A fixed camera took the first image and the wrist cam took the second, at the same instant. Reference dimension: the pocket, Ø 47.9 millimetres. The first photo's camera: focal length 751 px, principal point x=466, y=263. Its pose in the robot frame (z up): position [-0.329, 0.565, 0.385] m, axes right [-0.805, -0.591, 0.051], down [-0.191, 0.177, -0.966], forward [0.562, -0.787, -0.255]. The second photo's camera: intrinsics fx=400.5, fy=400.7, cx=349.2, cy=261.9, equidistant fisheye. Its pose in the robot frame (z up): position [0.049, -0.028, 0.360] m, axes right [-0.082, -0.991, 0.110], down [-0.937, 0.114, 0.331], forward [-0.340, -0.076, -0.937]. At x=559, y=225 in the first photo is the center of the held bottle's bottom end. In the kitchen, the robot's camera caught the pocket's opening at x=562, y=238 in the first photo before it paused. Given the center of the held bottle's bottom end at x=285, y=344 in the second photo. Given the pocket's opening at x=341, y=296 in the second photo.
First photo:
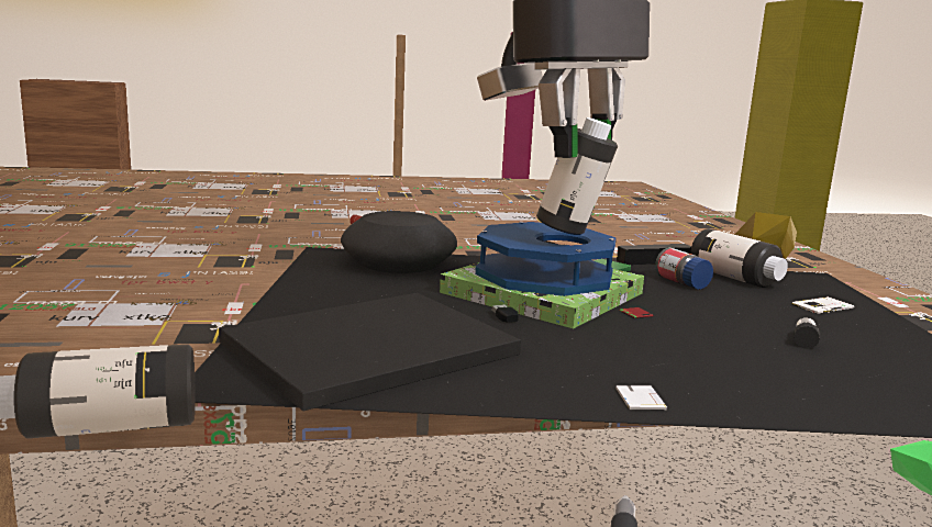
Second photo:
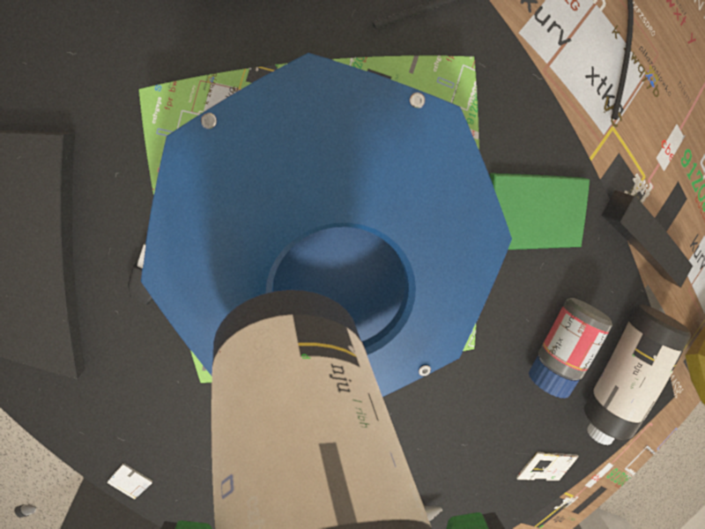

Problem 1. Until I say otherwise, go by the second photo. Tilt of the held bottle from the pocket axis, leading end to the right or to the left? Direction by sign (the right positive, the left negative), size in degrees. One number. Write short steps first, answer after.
Leading end at x=285, y=344
50 mm back along its center line: x=312, y=490
If it were straight, that would be at x=280, y=465
The difference has a component of 26.8 px to the right
At about 4.55 px/mm, that's 26.8 / 4.55 = 5.9 mm
Its rear end leans asin(5.9 / 50) = 7° that way, so its leading end points to the left
Answer: -7
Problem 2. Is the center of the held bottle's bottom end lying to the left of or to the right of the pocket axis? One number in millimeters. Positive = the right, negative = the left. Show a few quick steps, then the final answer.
Leading end at x=285, y=344, pocket at x=341, y=296
Gap along the axis ≈ 15.9 mm
Pushed straight in, it lands at x=287, y=320
Its miss has a component of 56.3 px to the left
Scale that way ≈ 2.91 px/mm
Offset = 56.3 / 2.91 = 19.3 mm
Answer: -19.3
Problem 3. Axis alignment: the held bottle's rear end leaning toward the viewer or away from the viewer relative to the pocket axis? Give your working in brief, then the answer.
Leading end at x=285, y=344
50 mm back along its center line: x=312, y=490
If it were straight, that would be at x=280, y=465
The difference has a component of 33.7 px away from the viewer
At about 2.82 px/mm, that's 33.7 / 2.82 = 12.0 mm
Its rear end leans asin(12.0 / 50) = 14° that way, so its leading end points toward the viewer
Answer: away
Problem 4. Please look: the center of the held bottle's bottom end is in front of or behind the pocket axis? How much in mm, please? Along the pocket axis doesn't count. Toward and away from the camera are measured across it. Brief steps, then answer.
The second photo: leading end at x=285, y=344, pocket at x=341, y=296
The first photo: leading end at x=559, y=225, pocket at x=562, y=238
Let g be the gap along the axis, d the offset away from the second photo's camera, and s the offset to the right in the second photo
s ≈ -19.4 mm
In the second photo it looks 10.7 mm out along the axis: 0.42 g + 0.89 d + 0.15 s = 10.7
In the first photo it looks 11.1 mm out along the axis: 0.98 g - 0.11 d + 0.18 s = 11.1
Solving: g = 15.8 mm, d = 7.8 mm
Answer: behind, 7.8 mm
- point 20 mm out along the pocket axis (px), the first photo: x=564, y=217
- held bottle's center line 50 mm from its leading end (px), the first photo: x=579, y=172
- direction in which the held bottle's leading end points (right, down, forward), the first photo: [-0.31, 0.90, 0.30]
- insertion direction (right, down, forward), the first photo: [-0.05, 0.97, 0.26]
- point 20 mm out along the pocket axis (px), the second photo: x=348, y=324
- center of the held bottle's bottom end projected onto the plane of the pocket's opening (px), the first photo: x=558, y=243
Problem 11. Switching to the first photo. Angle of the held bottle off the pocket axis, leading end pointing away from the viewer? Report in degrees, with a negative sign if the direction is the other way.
1
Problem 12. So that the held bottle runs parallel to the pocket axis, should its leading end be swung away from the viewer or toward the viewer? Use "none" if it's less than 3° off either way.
none
